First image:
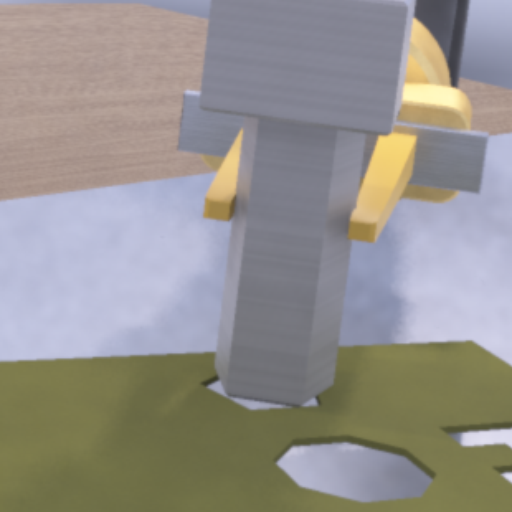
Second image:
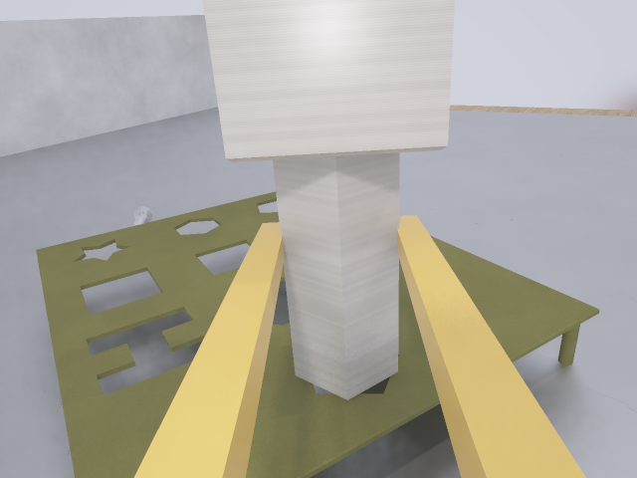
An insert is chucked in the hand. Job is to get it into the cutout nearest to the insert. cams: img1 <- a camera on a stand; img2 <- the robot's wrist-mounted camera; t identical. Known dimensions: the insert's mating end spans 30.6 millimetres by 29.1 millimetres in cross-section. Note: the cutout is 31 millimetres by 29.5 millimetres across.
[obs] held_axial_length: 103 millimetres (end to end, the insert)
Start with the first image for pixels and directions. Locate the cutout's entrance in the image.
[264, 387]

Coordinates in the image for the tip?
[270, 386]

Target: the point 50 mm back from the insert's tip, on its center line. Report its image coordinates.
[294, 192]

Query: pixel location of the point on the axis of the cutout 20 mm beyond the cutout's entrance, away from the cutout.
[273, 310]

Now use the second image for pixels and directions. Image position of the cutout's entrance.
[350, 363]

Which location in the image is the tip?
[346, 366]

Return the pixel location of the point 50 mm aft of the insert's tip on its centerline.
[338, 214]

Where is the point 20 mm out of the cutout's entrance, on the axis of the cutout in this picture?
[347, 308]

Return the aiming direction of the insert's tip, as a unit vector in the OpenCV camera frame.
[0.06, 0.91, 0.41]

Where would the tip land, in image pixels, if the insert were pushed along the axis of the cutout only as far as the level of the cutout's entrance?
[346, 366]

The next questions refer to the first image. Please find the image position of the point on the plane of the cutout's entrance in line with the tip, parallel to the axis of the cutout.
[270, 386]

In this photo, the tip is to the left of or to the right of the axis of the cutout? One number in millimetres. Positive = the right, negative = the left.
1

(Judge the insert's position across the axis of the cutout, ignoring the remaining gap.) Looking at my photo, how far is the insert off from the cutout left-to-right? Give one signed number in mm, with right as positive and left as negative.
+1 mm

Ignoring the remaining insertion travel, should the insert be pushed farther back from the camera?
No.

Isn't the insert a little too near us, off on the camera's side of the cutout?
No
